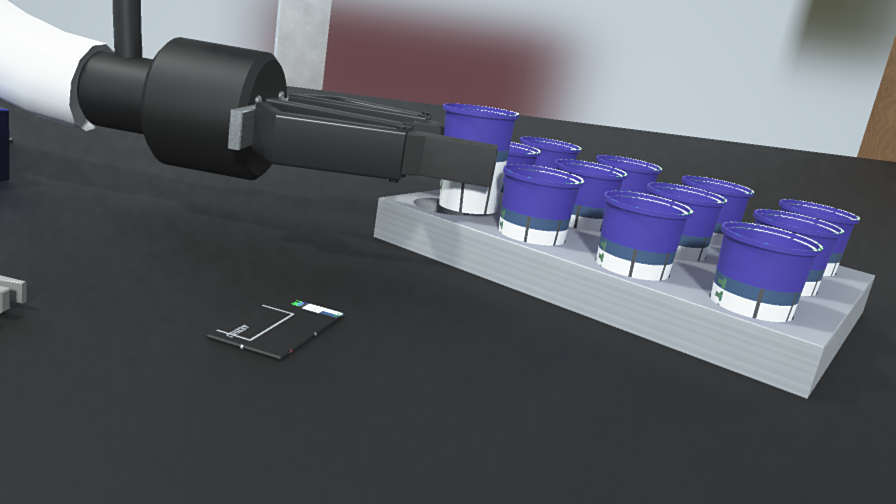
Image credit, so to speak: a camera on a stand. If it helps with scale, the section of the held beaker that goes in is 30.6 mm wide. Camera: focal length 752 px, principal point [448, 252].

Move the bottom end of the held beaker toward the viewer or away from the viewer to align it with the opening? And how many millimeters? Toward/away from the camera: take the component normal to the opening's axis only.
Hard to tell from this view: probably between 1 mm toward and 10 mm away. I'd look again from closer, or from another side.

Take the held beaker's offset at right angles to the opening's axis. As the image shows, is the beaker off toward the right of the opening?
Yes

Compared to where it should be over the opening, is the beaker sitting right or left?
right

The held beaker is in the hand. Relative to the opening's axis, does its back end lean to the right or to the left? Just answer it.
Left

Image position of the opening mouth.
[445, 206]

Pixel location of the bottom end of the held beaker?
[468, 206]

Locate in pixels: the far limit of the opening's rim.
[446, 199]

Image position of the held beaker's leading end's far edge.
[468, 200]

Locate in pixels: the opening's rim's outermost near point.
[443, 213]

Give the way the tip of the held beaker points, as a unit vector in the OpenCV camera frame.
[-0.12, 0.95, 0.27]

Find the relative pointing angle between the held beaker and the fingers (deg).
88

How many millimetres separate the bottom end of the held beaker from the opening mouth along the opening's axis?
2 mm

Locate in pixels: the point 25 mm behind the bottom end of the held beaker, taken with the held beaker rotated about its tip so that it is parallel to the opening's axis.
[475, 160]

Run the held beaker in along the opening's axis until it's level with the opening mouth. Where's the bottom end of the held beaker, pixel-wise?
[467, 210]

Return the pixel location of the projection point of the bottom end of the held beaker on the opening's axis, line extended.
[445, 202]

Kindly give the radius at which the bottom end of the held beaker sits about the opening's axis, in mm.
12
